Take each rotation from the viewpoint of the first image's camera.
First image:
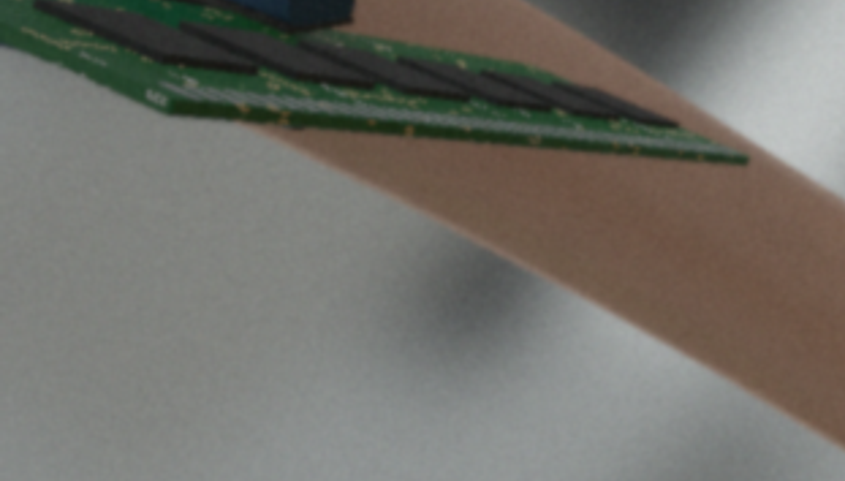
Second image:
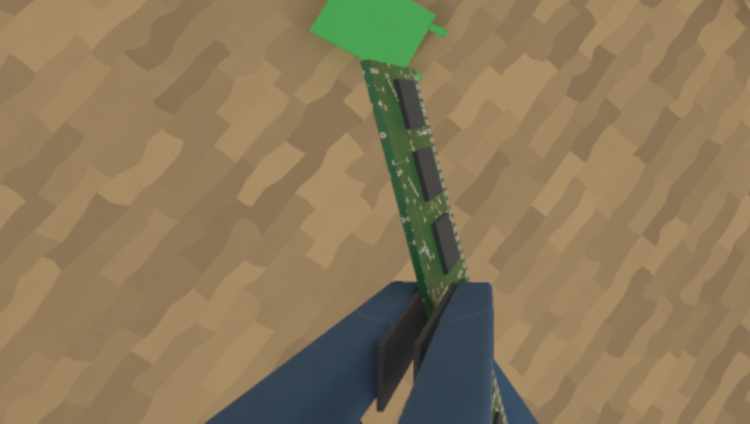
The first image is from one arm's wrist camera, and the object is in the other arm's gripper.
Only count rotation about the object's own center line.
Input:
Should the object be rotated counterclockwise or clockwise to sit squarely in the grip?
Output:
counterclockwise

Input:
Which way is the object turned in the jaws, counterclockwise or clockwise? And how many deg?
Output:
clockwise, 16°
